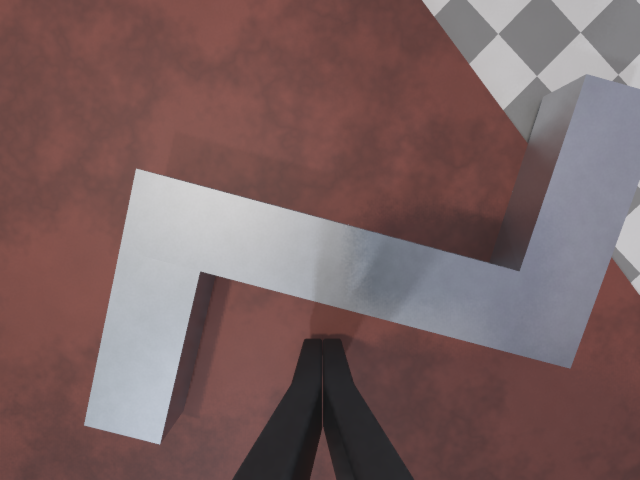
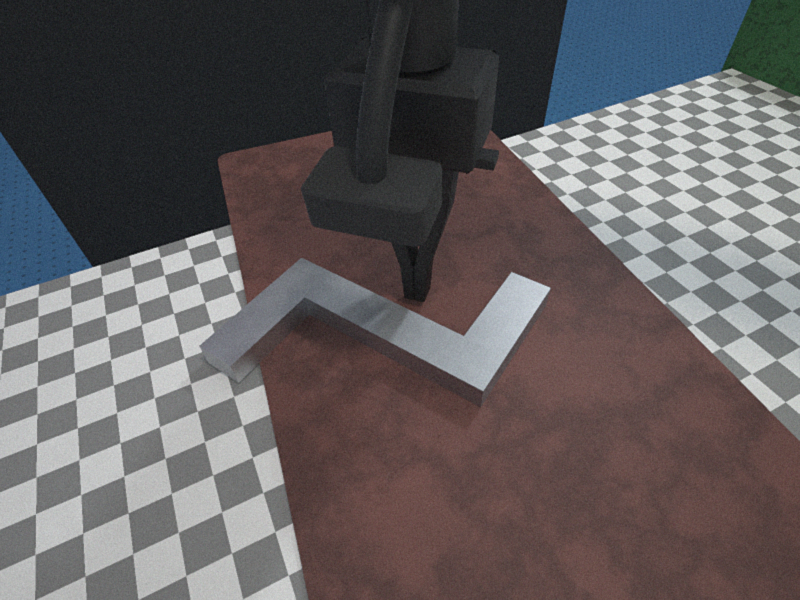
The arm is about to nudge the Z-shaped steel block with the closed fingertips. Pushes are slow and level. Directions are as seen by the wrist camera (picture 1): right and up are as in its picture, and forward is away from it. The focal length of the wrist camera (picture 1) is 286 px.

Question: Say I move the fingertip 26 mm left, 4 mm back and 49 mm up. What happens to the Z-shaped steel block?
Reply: It slides, and turns clockwise by about 10° (seen from above).
